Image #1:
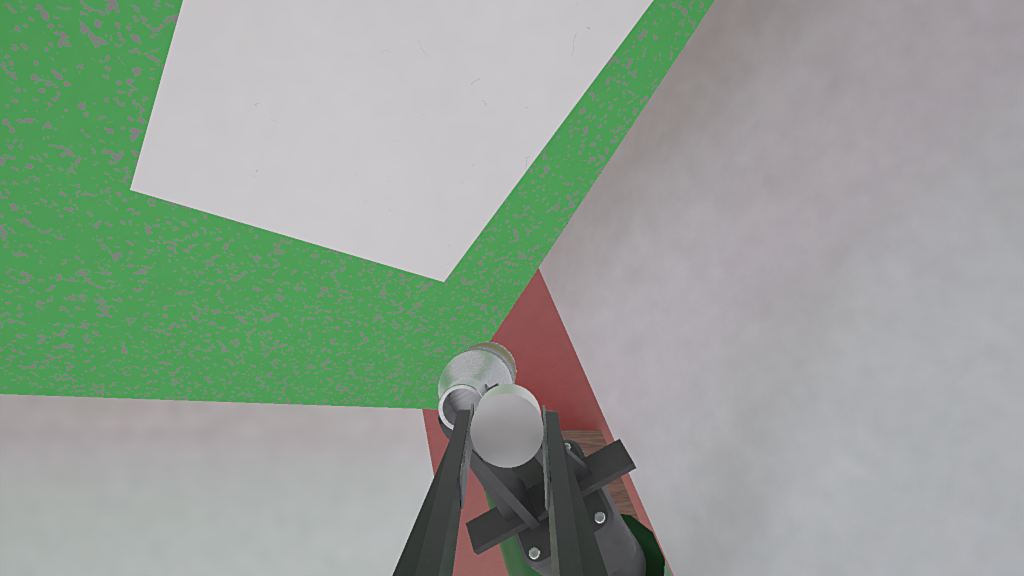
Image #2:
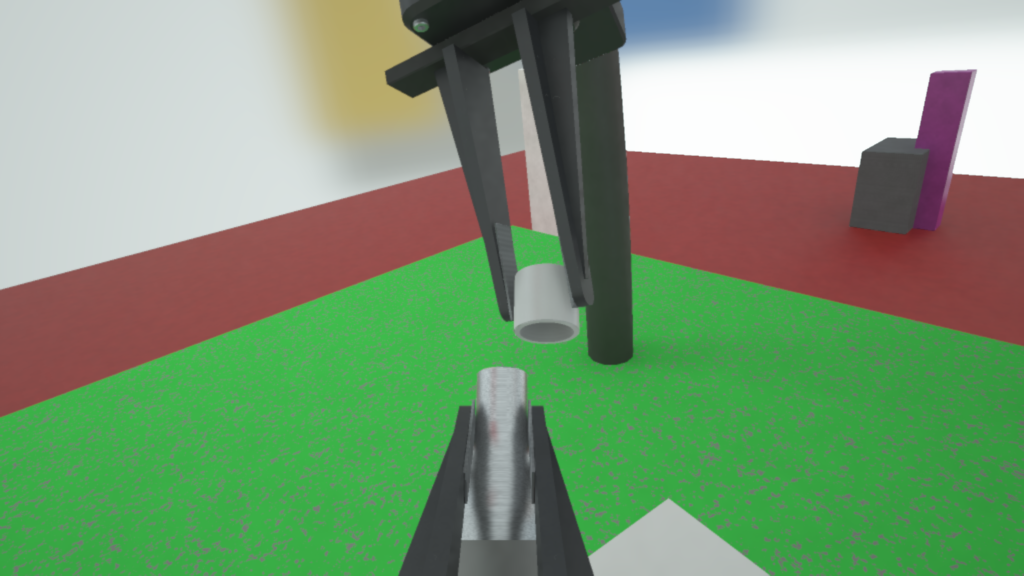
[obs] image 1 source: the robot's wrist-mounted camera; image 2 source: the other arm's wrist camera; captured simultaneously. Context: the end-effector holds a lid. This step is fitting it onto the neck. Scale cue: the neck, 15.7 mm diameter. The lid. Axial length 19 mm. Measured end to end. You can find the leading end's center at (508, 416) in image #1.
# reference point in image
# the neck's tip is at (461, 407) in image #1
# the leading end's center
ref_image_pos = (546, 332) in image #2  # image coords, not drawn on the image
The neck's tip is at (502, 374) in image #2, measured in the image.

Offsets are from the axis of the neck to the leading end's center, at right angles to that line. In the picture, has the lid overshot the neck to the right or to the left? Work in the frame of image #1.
It has overshot to the right.

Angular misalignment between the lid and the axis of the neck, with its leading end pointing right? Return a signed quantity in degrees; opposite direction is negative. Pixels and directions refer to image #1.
-1
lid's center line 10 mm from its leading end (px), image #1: (507, 423)
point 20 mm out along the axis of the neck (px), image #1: (452, 421)
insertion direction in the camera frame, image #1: [0.04, 0.04, 1.00]
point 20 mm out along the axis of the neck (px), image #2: (502, 315)
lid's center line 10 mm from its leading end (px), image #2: (546, 302)
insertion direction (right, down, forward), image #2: [0.00, 0.89, -0.45]
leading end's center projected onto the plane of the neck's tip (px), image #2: (547, 365)
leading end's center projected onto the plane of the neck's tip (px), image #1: (509, 409)

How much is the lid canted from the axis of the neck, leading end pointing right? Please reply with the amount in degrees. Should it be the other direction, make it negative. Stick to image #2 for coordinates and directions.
-1

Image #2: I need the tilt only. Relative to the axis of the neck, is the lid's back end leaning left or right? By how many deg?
1 degree right
